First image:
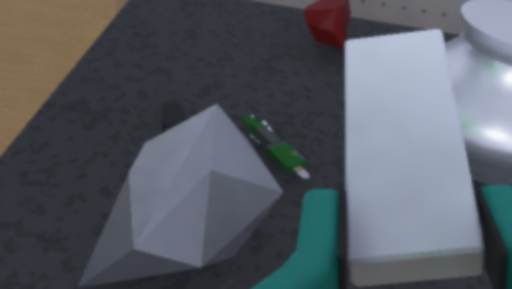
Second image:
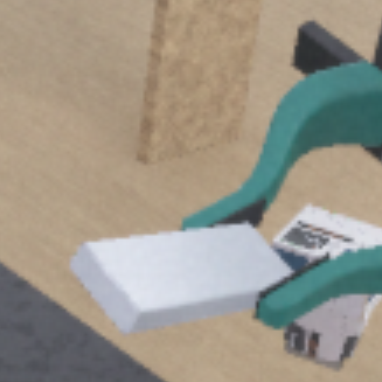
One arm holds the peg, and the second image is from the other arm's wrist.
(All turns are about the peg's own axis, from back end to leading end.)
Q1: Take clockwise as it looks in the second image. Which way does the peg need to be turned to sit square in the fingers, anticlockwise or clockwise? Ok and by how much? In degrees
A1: anticlockwise, 7°
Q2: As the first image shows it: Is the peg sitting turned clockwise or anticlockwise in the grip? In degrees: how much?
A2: anticlockwise, 7°
